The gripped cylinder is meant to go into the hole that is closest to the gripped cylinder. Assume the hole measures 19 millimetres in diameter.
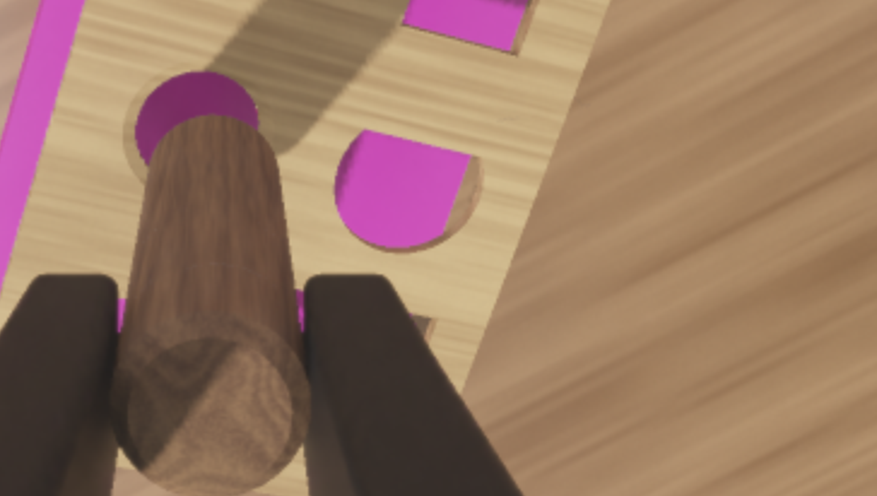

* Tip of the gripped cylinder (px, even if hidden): [213, 174]
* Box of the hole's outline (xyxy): [136, 73, 260, 191]
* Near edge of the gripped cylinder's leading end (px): [197, 126]
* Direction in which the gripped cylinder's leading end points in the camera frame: [0.00, -0.17, 0.99]
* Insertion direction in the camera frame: [-0.15, -0.26, 0.95]
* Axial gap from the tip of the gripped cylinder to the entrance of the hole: 10.7 mm
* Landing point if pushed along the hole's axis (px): [203, 146]
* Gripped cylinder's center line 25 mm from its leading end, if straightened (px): [241, 253]
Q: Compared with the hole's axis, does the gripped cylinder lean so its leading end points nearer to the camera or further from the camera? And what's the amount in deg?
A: 8° further
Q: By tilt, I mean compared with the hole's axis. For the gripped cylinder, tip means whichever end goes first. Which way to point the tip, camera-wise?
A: Toward the camera.
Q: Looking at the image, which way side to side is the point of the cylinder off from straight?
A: Right
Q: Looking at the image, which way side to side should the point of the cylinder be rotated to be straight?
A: Left
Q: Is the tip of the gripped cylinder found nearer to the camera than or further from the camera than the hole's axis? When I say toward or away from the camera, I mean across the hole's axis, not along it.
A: Further
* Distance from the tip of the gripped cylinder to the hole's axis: 2.3 mm
